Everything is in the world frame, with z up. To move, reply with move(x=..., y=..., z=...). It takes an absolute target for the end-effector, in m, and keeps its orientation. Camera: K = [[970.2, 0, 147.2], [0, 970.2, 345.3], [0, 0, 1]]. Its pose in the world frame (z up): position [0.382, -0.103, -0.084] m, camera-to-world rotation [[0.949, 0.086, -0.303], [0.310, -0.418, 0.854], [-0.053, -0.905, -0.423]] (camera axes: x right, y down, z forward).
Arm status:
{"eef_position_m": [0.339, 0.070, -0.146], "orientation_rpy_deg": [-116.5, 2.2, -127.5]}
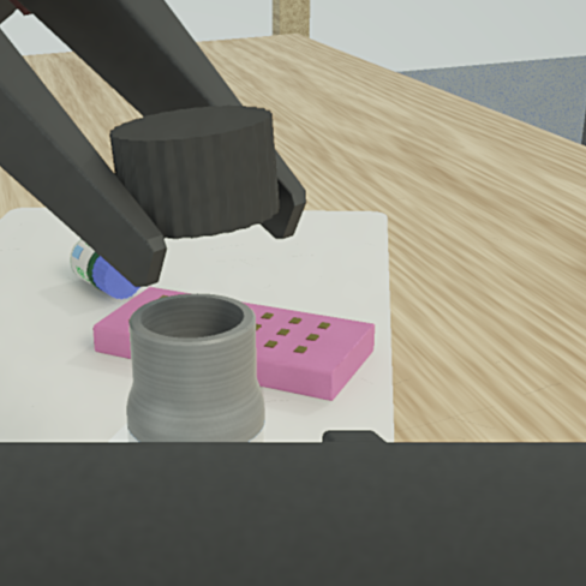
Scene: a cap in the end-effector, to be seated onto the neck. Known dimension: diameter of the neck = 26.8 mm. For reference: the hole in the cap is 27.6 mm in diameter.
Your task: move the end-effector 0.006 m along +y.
move(x=0.339, y=0.076, z=-0.146)
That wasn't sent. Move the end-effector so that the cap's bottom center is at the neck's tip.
move(x=0.336, y=0.073, z=-0.169)
